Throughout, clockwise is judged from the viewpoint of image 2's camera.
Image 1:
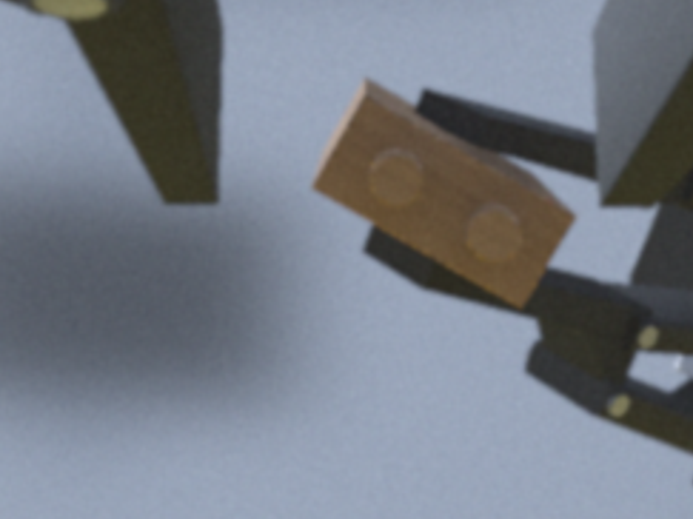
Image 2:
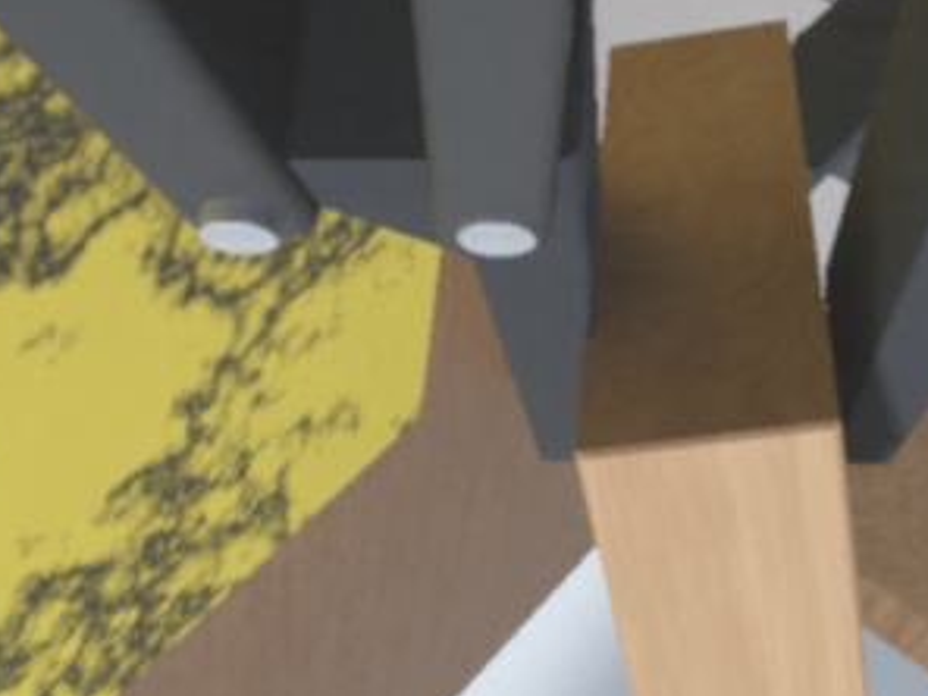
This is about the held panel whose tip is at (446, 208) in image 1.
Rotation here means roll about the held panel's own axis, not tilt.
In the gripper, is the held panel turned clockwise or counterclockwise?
counterclockwise
